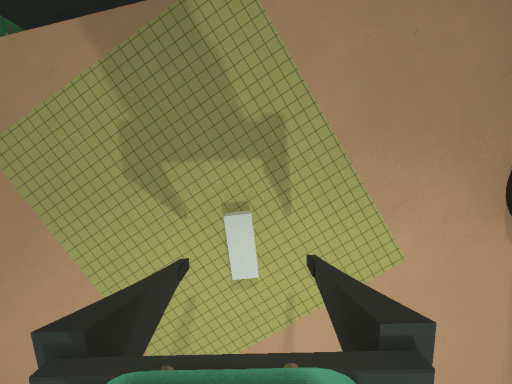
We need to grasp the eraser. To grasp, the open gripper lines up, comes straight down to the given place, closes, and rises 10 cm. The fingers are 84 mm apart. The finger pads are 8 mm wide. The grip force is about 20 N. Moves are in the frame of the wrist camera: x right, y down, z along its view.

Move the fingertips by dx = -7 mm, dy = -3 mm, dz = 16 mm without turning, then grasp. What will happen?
The fingers miss it, and close on air.

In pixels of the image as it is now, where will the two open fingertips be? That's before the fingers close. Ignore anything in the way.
(188, 251) and (292, 248)

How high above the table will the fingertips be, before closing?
22 mm

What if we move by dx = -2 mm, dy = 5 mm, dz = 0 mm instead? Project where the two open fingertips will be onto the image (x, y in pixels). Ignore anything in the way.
(186, 270) and (303, 266)

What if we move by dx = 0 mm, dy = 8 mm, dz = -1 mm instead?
(189, 274) and (306, 271)

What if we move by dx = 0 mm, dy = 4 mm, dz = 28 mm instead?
(201, 254) and (297, 251)

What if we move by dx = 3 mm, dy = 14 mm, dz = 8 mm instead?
(196, 277) and (306, 274)
